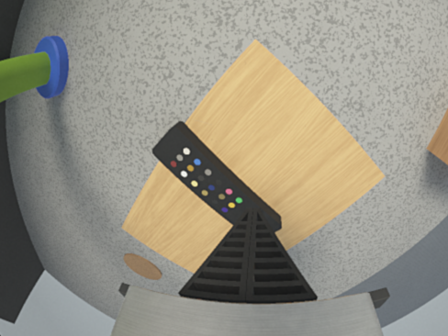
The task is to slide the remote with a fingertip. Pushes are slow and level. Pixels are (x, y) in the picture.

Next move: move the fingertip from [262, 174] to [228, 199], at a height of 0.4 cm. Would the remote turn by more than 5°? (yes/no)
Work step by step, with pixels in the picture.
In the picture, it goes mostly left.
The center of mass is at [220, 189].
The push's line passes below the center of mass.
Pushing left, below the center of mass, turns it clockwise.
Answer: yes
